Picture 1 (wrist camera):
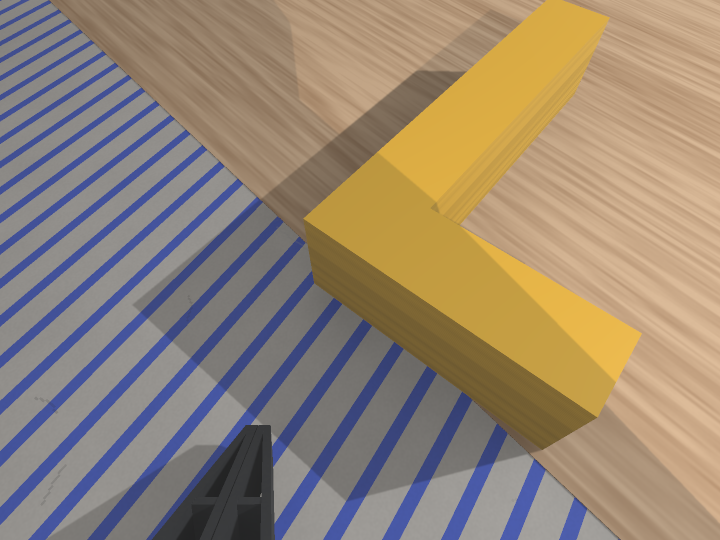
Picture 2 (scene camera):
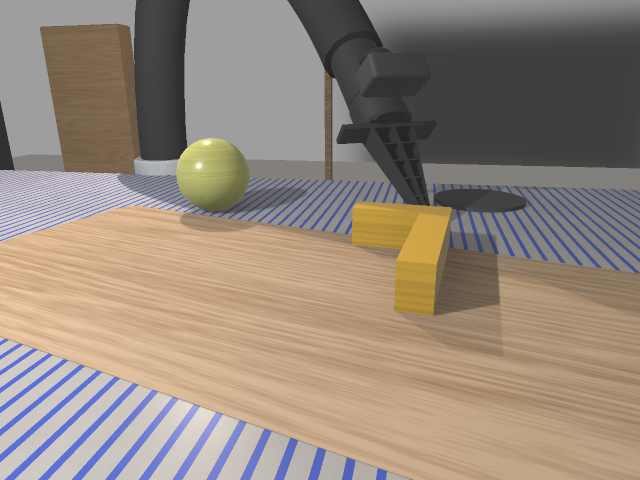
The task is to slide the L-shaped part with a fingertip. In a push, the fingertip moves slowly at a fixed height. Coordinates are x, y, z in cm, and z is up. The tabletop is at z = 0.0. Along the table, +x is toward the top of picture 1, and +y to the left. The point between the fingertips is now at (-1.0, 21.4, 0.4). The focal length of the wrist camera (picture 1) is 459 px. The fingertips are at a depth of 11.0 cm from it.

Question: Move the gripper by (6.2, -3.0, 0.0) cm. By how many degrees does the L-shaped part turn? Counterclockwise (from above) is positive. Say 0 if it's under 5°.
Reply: -10
